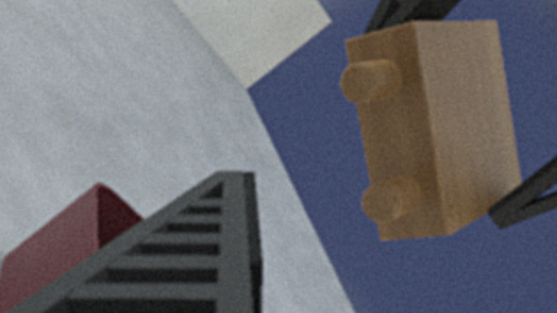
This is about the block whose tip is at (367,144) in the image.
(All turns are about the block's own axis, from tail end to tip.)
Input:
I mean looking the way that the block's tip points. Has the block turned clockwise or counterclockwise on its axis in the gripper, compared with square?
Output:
Counterclockwise
